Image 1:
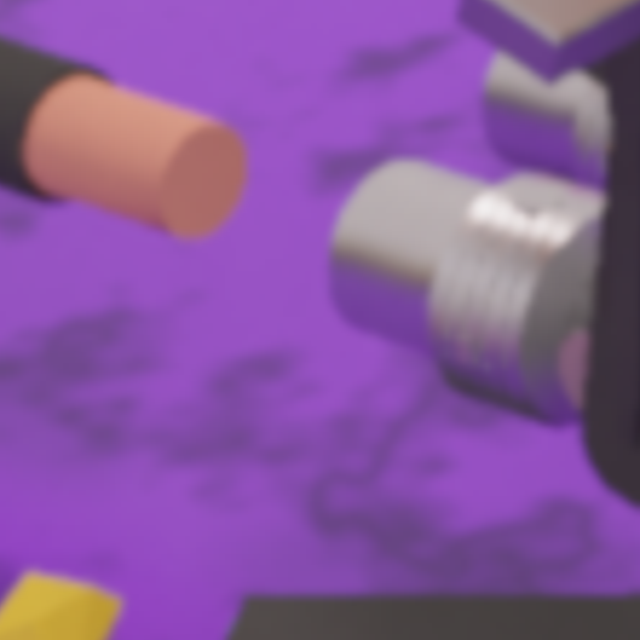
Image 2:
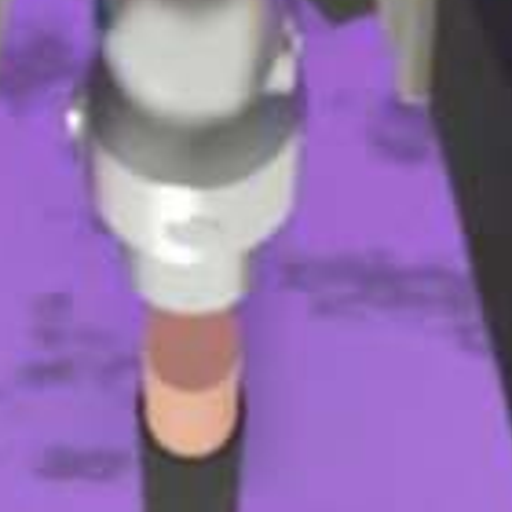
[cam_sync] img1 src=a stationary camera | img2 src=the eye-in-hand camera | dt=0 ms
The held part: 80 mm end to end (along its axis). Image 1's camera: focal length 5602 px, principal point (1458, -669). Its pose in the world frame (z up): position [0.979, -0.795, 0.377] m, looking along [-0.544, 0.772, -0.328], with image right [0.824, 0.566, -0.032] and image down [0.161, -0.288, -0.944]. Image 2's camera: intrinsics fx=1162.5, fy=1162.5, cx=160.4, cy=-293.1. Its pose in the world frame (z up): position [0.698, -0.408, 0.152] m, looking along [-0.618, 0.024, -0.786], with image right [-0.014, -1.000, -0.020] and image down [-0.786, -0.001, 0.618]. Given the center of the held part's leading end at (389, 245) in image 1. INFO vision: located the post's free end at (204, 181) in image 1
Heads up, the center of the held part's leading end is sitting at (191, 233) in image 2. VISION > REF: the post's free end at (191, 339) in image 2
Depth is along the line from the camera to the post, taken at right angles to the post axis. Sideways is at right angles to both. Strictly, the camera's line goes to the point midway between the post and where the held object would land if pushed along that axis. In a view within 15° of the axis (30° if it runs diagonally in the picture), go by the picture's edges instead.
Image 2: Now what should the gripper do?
It's lined up and straight, so guide it straight on.
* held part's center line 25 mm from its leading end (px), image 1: (554, 303)
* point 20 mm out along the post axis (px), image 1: (328, 224)
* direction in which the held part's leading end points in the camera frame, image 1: [-0.82, -0.16, 0.54]
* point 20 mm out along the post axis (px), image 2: (191, 270)
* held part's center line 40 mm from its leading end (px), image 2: (192, 38)
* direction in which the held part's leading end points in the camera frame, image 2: [0.01, 0.79, 0.62]
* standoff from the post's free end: 30 mm
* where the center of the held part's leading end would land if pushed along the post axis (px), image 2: (191, 339)
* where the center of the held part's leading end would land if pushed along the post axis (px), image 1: (204, 181)
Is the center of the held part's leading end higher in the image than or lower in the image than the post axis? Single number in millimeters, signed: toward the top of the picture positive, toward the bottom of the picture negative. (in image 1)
0
